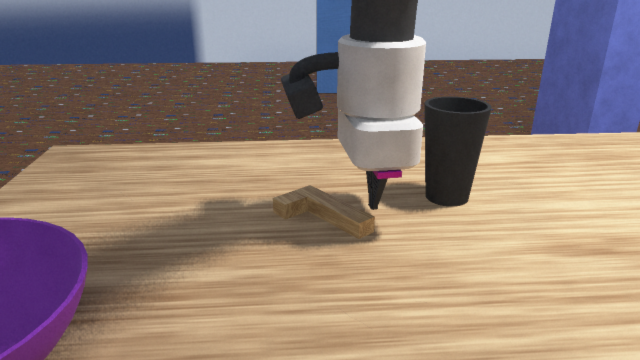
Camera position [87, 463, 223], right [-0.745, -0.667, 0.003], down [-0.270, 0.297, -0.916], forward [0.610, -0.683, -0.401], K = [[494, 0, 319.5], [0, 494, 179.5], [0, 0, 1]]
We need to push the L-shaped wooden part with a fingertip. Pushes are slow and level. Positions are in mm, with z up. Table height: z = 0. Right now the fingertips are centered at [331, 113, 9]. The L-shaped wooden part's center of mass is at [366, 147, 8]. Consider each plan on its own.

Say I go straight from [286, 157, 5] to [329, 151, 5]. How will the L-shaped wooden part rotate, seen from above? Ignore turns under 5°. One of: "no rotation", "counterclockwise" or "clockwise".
no rotation

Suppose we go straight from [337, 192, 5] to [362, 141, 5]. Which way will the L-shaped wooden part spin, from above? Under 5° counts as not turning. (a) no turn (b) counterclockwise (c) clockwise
b

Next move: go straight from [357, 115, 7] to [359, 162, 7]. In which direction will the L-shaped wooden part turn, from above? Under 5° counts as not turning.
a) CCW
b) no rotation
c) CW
c

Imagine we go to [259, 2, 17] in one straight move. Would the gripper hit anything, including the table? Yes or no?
Yes

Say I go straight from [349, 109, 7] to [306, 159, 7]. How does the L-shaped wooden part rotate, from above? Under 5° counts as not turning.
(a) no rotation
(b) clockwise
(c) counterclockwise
b

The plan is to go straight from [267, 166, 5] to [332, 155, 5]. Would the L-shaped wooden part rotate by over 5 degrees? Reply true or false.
false

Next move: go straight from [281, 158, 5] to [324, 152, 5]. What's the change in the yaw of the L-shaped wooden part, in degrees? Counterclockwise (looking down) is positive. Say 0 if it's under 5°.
0

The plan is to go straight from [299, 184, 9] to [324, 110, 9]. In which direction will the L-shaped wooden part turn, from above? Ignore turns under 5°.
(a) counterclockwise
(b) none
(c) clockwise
a

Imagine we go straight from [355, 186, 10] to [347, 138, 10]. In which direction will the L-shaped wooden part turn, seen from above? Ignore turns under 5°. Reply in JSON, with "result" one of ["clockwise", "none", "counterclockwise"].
{"result": "counterclockwise"}

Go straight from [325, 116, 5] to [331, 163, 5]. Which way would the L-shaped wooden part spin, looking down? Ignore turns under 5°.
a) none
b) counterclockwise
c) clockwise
c

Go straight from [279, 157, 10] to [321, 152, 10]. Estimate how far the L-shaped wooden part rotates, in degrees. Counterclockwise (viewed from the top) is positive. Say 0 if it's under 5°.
0

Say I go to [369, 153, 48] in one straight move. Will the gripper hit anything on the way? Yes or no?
No

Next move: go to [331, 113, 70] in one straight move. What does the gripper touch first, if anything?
Nothing
